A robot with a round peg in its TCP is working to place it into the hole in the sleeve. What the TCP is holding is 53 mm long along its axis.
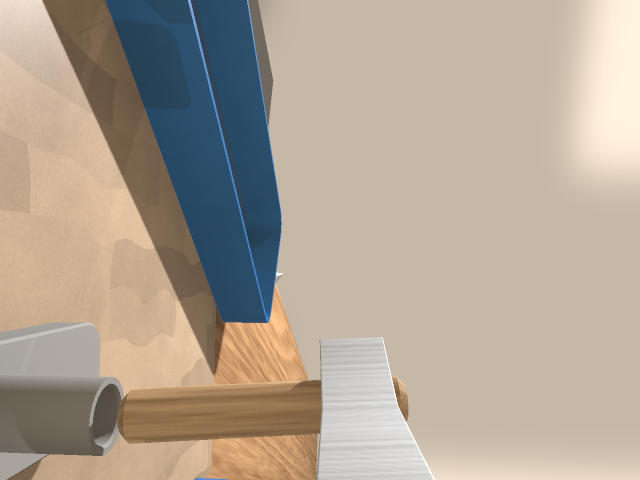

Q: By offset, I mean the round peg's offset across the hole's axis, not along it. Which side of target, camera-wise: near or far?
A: Near.
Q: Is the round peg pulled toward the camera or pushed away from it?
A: pulled
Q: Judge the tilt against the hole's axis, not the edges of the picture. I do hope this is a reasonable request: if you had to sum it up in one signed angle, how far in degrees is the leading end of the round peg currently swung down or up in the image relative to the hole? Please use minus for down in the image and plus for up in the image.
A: -4.5°
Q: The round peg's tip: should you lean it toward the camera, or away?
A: away
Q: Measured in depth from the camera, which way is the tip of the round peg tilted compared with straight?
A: Toward the camera
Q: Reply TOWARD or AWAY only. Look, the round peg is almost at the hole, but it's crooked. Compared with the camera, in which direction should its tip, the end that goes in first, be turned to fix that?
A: AWAY
